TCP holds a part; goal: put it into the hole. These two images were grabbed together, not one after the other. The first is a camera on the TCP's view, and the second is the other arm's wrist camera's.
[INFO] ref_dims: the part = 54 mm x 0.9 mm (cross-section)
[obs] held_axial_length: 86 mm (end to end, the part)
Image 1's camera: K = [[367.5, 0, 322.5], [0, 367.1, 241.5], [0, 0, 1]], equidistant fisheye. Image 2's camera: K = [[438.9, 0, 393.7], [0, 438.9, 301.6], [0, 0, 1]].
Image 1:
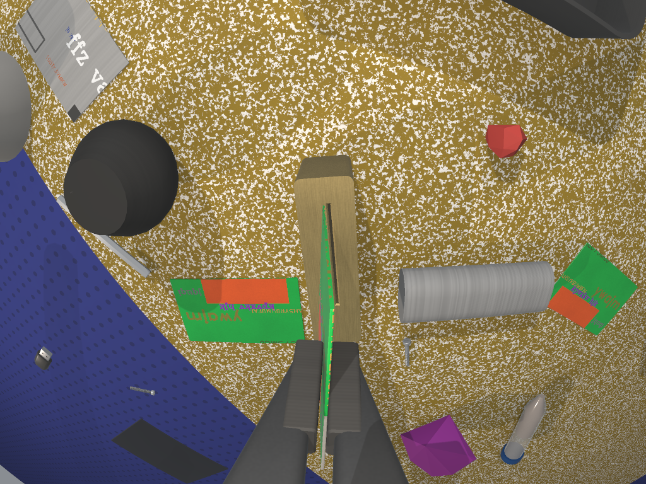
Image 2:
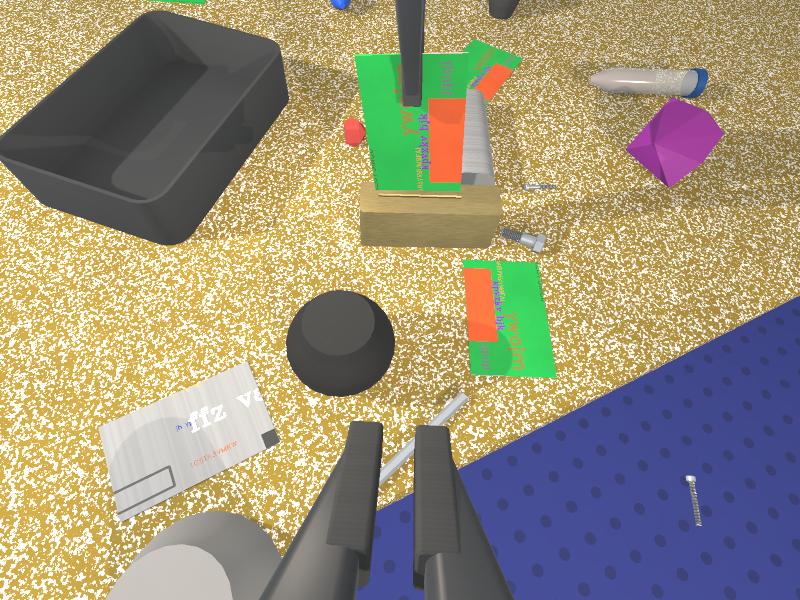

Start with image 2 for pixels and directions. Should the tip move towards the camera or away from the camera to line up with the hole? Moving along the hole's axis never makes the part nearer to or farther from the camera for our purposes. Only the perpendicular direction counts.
Away

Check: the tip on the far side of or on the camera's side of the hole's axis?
Camera's side

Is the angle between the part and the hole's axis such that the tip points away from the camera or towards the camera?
Towards

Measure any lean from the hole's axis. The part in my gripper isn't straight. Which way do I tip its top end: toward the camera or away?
Toward the camera.

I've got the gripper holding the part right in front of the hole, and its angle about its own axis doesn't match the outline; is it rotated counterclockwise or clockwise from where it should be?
It's rotated 7.1° clockwise from where it should be.

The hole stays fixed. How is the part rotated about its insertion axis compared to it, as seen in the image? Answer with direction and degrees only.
clockwise 7.1 degrees

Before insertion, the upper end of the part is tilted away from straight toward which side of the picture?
Left

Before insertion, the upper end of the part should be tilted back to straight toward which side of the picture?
Right

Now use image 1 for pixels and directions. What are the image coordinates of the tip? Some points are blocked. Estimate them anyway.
(321,264)

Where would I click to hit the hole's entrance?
(333,258)

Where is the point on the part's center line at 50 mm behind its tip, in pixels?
(323,326)

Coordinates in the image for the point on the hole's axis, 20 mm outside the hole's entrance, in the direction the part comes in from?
(332,281)

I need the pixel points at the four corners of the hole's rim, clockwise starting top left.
(327,206), (330,206), (338,302), (336,302)

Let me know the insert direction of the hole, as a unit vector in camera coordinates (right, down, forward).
[0.04, -0.46, 0.89]

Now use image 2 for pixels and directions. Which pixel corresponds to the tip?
(417,190)

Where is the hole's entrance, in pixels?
(420,196)

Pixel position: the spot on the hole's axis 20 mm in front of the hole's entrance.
(423,174)

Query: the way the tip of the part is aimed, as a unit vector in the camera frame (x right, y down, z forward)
[0.08, 0.53, 0.84]

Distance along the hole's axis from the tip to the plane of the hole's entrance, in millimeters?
10.9 mm

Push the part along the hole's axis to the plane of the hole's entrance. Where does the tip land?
(415,201)

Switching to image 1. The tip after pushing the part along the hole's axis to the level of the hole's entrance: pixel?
(322,252)

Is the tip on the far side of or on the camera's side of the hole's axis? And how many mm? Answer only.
Camera's side, 2.6 mm

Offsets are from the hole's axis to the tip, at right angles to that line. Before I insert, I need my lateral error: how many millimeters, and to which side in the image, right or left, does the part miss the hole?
5.4 mm, left

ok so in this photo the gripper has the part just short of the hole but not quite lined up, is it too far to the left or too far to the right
too far to the left
